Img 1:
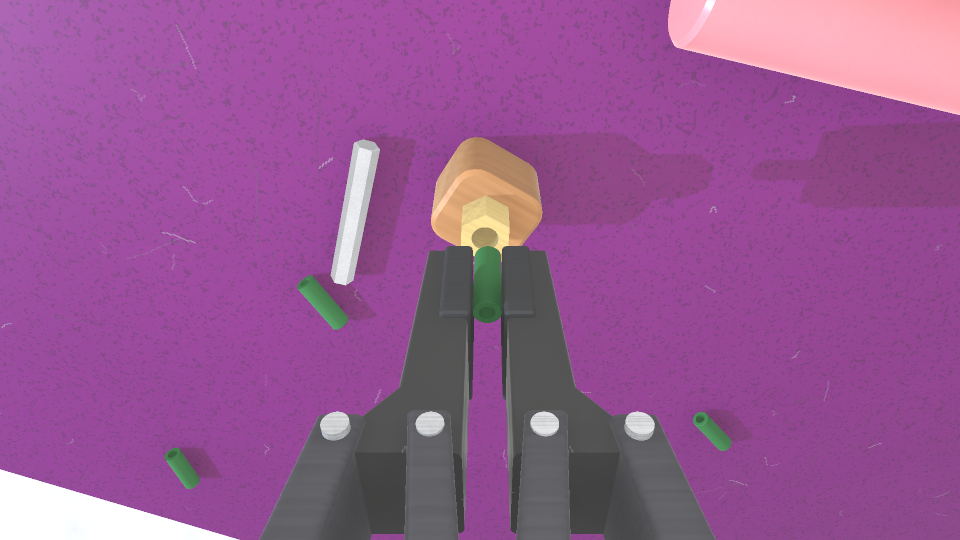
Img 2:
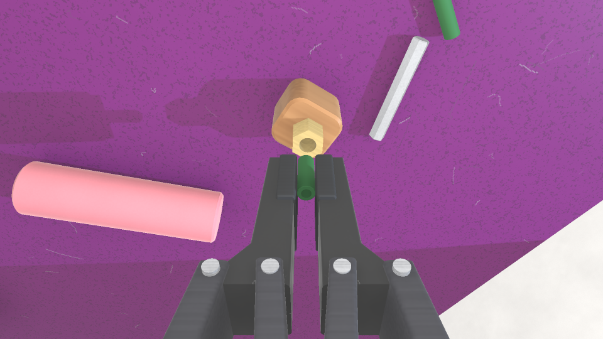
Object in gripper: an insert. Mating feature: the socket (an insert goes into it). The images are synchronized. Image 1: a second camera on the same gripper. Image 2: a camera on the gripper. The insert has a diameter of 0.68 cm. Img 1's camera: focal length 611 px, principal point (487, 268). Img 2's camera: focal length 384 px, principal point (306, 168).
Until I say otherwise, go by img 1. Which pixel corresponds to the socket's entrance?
(485, 238)
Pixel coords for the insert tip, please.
(487, 256)
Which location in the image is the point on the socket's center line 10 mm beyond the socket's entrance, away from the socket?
(484, 259)
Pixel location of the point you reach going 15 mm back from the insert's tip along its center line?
(487, 294)
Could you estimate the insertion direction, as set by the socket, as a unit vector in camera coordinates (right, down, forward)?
[0.00, -0.59, 0.81]
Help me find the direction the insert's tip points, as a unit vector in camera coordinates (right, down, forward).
[0.01, -0.62, 0.78]
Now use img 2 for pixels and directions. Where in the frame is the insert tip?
(305, 161)
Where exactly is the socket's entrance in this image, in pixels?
(307, 145)
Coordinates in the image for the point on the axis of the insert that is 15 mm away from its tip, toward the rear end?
(306, 183)
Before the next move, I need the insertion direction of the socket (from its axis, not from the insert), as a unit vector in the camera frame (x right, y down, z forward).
[0.00, -0.59, 0.81]
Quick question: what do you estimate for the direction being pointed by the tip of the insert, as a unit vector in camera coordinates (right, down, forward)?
[-0.01, -0.56, 0.83]
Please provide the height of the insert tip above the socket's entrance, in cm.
1.1
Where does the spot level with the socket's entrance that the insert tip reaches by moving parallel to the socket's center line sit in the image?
(305, 147)
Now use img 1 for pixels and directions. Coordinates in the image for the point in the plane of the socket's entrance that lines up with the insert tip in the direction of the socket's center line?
(487, 234)
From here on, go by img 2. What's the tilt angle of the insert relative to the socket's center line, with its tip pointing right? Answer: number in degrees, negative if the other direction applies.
0
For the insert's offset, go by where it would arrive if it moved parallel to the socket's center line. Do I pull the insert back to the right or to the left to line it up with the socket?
right
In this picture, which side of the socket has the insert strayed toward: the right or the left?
It has strayed toward the left.
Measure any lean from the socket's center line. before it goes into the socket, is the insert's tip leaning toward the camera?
no
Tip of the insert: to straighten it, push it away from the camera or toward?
Toward
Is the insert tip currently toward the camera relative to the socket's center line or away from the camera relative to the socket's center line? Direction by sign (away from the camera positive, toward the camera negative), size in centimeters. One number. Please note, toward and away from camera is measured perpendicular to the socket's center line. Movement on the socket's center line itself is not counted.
+0.1
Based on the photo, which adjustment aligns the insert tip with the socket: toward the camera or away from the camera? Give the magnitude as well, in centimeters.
0.1 cm toward
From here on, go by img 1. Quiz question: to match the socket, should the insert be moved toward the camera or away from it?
Away from it
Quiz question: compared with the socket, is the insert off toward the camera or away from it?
Toward it
